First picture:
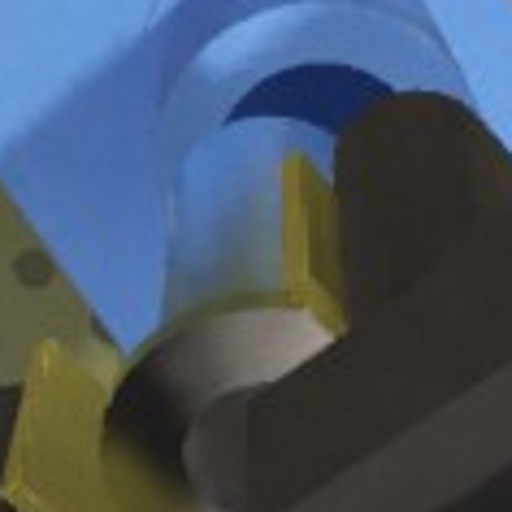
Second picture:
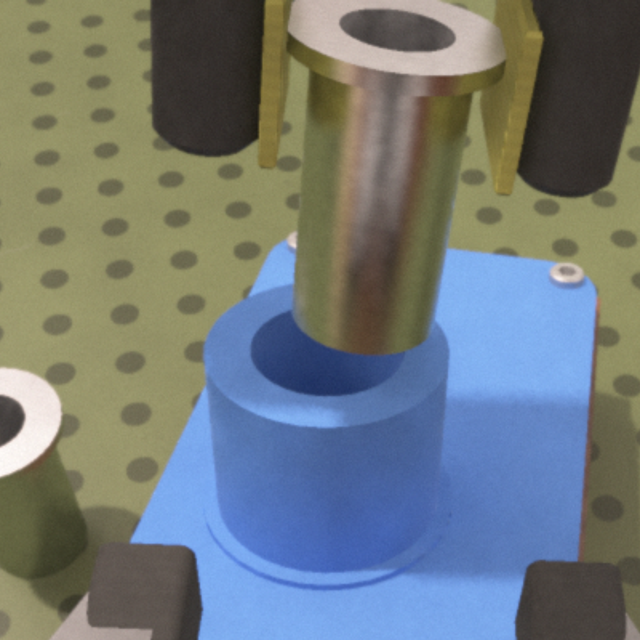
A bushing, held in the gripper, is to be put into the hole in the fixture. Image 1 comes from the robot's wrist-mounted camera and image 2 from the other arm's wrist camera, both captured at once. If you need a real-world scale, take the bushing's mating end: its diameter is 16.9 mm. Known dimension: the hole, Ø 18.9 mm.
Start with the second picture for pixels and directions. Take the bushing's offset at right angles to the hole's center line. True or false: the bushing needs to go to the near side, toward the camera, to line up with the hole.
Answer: False
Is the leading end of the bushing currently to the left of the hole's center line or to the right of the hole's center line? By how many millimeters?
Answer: 4 mm right
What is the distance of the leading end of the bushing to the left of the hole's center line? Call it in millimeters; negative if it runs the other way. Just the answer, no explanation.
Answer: -4
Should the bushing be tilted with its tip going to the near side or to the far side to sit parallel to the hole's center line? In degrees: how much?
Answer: 2.0 deg to the far side
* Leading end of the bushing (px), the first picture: (270, 203)
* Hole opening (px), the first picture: (319, 161)
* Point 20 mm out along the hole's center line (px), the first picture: (340, 261)
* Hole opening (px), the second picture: (327, 348)
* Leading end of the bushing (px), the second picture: (363, 313)
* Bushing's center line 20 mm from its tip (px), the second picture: (382, 154)
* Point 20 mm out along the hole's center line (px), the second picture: (326, 202)
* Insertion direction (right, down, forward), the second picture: [-0.05, 0.74, 0.67]
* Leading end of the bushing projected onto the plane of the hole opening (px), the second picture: (362, 360)
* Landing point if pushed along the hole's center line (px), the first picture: (266, 172)
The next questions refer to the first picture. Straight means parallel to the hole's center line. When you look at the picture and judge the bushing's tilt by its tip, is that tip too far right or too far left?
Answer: The tip is too far right.
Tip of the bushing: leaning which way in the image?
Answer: Right
